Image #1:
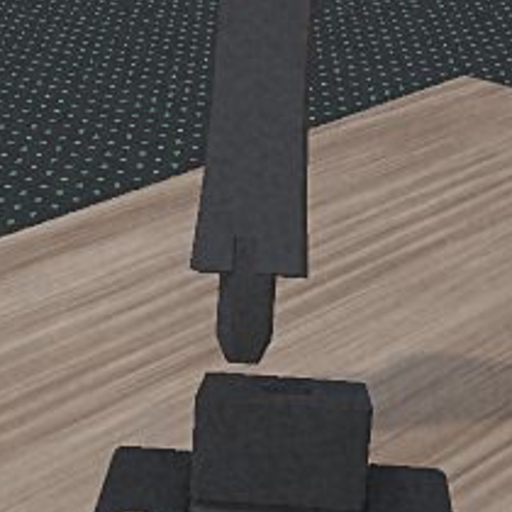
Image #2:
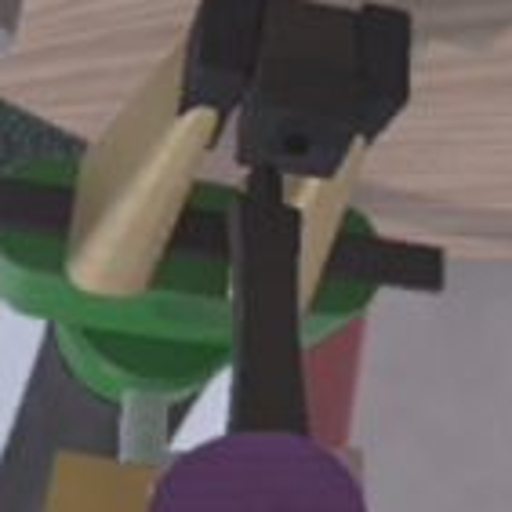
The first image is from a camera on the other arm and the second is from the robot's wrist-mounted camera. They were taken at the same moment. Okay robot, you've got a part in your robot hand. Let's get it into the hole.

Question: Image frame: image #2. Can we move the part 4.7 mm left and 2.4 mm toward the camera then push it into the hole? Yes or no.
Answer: No. That move goes the wrong way. Swing the part's back end 2° left and 9° away from the camera, pivoting on its leading end. Turn it 9° counterclockwise, as seen from its back end. Move the part 4.7 mm right and 2.4 mm toward the camera. Then guide it straight in.
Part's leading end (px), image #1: x=243, y=363
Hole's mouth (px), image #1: x=284, y=389
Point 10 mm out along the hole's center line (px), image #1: x=292, y=283
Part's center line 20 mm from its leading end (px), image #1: x=258, y=141
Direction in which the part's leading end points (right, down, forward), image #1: [-0.07, 0.99, 0.08]
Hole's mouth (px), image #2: x=296, y=144
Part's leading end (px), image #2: x=264, y=167
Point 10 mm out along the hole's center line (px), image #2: x=295, y=200
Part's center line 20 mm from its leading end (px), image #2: x=265, y=274
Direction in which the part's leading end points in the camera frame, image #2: [-0.02, -0.75, 0.66]
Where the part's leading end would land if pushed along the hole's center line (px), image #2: x=265, y=153
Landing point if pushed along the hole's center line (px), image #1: x=241, y=393
